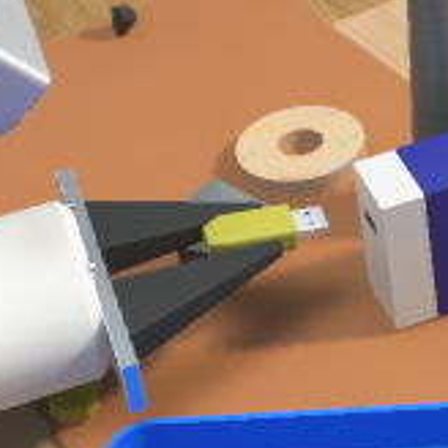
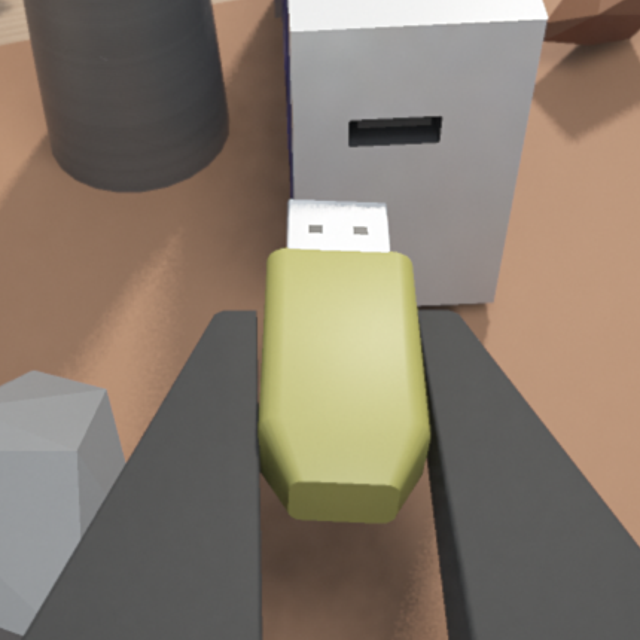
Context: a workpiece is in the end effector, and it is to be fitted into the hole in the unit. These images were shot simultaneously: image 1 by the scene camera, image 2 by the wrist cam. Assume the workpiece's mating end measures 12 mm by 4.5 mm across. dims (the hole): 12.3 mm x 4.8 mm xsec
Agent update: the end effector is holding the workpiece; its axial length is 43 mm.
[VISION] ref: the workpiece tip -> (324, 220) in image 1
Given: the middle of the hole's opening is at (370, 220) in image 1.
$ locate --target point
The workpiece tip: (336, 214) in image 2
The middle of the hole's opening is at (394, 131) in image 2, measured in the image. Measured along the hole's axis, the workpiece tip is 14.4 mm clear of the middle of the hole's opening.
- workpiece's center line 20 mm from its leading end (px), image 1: (270, 230)
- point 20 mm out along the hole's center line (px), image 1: (317, 237)
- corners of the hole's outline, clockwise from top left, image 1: (363, 206), (375, 224), (376, 235), (365, 217)
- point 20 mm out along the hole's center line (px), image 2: (411, 241)
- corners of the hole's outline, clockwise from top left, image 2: (348, 120), (443, 115), (440, 143), (348, 147)
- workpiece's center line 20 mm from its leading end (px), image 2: (338, 328)
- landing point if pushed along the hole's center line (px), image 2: (329, 137)
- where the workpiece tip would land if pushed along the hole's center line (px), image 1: (362, 208)
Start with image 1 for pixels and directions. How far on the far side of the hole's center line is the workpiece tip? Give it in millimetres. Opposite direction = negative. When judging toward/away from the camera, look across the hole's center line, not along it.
+7
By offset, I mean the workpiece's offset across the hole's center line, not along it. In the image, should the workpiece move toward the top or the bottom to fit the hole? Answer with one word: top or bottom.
bottom
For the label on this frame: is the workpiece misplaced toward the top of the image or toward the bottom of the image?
Top
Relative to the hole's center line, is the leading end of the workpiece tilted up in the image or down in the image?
down
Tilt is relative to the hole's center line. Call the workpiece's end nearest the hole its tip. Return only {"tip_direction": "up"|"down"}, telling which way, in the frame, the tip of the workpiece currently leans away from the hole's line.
{"tip_direction": "down"}
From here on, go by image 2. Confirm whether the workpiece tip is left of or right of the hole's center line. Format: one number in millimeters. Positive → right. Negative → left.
-9
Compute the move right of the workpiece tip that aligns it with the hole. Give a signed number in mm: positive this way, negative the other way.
+9
